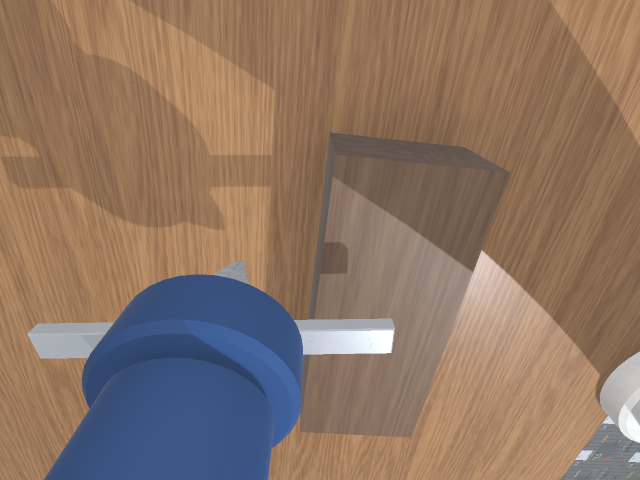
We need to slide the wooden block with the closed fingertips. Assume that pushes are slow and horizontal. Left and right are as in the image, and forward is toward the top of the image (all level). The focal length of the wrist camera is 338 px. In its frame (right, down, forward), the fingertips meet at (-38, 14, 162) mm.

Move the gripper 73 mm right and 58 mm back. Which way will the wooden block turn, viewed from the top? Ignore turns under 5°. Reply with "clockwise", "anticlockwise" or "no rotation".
anticlockwise

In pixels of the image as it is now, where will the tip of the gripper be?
(383, 355)

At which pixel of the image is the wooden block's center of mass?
(375, 301)

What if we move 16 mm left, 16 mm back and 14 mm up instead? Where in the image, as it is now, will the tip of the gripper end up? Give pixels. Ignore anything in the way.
(203, 314)

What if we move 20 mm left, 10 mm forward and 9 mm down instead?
(200, 240)

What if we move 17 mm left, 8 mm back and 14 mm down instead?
(215, 266)
